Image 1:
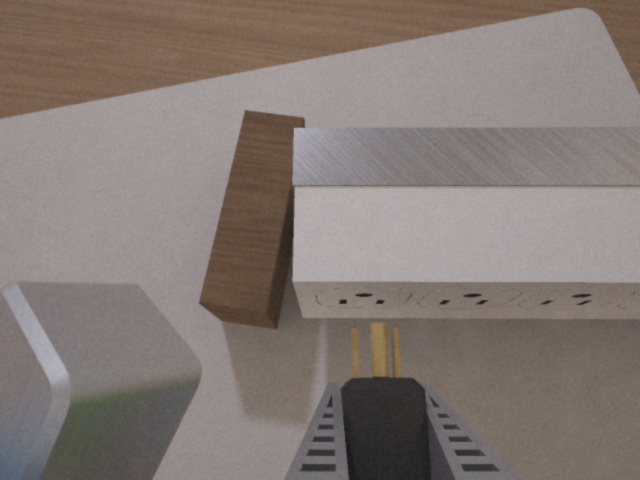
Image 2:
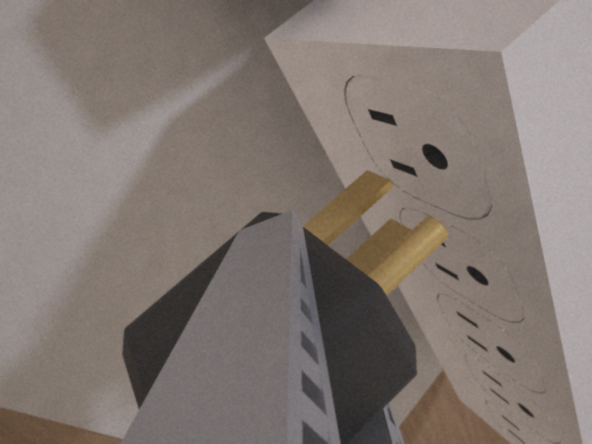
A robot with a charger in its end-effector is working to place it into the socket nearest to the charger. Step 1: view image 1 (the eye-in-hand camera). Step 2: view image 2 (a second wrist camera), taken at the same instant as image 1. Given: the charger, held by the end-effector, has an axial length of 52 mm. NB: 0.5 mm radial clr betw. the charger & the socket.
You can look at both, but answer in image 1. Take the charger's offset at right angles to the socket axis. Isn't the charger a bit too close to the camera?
Yes
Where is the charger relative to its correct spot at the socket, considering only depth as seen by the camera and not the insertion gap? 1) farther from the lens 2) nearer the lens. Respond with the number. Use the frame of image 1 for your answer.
2
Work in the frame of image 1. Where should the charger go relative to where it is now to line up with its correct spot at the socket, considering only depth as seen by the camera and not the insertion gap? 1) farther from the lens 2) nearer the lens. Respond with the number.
1
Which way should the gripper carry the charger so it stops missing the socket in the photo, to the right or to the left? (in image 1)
It should carry it to the left.
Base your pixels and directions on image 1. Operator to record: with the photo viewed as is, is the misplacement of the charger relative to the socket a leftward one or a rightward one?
Rightward
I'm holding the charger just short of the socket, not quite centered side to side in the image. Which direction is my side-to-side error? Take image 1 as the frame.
Rightward.
